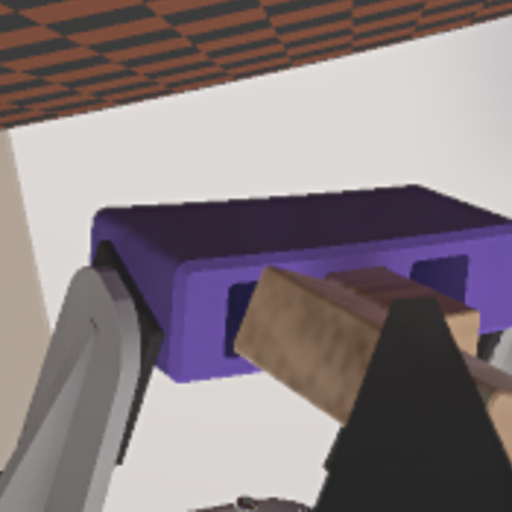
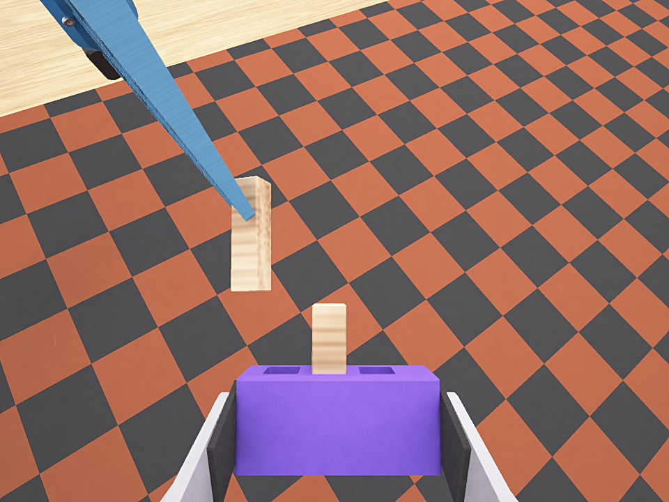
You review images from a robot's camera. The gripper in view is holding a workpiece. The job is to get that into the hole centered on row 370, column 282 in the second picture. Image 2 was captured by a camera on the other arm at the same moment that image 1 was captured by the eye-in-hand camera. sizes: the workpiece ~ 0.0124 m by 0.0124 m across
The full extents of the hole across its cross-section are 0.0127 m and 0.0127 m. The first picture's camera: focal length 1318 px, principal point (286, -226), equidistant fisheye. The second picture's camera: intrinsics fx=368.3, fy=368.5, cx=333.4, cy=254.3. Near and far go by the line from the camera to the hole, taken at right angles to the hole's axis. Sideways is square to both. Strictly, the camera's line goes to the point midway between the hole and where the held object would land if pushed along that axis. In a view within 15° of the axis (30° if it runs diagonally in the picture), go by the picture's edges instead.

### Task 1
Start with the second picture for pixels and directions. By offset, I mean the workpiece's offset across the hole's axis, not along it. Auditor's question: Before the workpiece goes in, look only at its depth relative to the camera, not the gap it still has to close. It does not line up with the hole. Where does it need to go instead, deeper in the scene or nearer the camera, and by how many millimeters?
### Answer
Nearer the camera, 14 mm
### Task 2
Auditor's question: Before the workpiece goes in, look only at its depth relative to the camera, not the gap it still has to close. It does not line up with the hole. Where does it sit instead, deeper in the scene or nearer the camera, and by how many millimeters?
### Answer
Deeper in the scene, 14 mm
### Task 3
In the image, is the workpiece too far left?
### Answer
Yes
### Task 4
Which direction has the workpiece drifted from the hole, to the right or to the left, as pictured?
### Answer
It has drifted to the left.
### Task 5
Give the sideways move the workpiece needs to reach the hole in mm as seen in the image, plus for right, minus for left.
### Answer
+12 mm
